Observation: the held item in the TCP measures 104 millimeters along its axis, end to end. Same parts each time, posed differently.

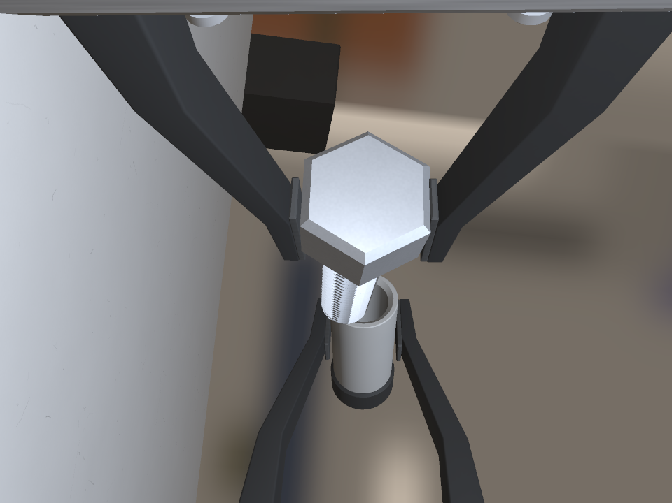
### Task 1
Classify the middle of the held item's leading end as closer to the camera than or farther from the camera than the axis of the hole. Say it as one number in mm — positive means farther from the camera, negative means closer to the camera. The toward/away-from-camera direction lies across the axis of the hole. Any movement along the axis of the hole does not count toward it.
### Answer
-3.8
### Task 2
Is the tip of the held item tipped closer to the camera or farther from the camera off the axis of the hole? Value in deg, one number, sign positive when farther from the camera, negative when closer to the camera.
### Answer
20

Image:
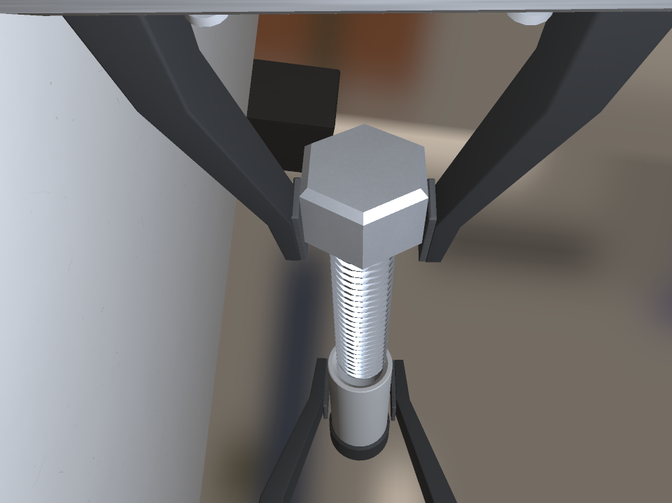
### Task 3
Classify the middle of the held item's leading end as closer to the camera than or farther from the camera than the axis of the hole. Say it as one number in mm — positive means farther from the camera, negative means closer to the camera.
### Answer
-13.6
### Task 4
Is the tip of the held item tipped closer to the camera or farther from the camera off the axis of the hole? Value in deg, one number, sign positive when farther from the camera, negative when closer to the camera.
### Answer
3

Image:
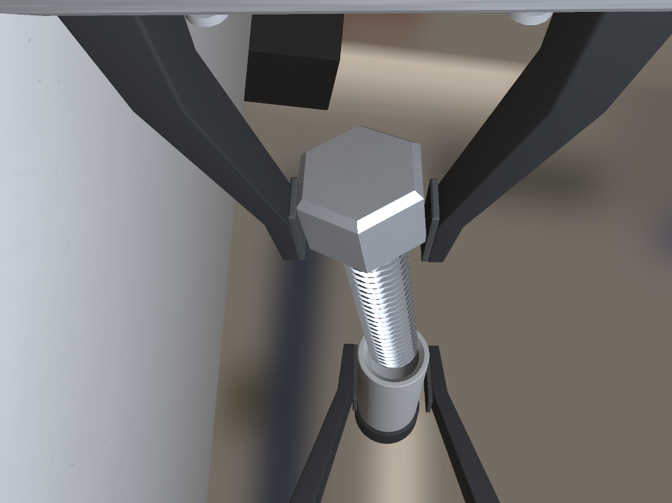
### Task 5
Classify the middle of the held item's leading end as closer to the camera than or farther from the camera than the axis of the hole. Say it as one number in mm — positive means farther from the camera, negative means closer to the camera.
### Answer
0.0
